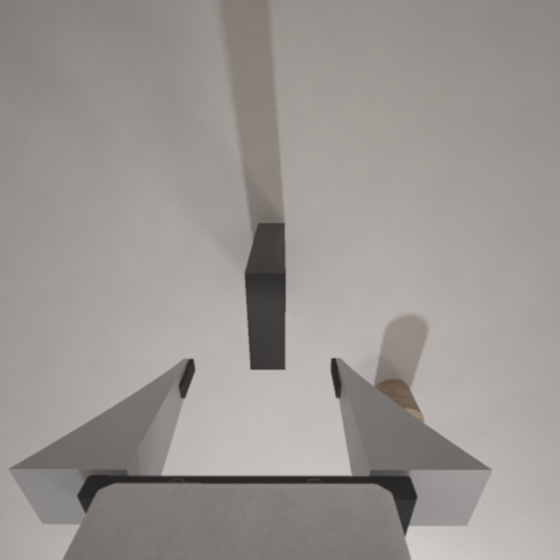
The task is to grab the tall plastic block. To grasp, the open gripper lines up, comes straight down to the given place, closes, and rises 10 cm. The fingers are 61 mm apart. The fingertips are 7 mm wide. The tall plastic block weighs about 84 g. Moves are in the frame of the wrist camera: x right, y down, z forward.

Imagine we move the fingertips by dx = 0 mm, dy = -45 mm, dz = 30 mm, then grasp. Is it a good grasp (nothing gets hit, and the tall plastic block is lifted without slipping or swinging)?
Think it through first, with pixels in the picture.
Open fingertips: (210, 267) and (322, 266)
Their height above the table: 59 mm
Way in: clear.
The fingers overlap it by 27 mm from their tips.
Width at the pads: 18 mm
Once gripped, the pads press on it head-on.
Weight: about 84 g
Center of mass: (269, 286), 20 mm horizontally from the middle of where it's gripped
The pads can hold that.
Answer: Yes.

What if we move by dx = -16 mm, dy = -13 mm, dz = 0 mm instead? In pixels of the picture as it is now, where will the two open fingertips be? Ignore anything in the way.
(158, 334) and (293, 333)

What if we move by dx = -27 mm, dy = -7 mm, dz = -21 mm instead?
(111, 360) and (269, 359)
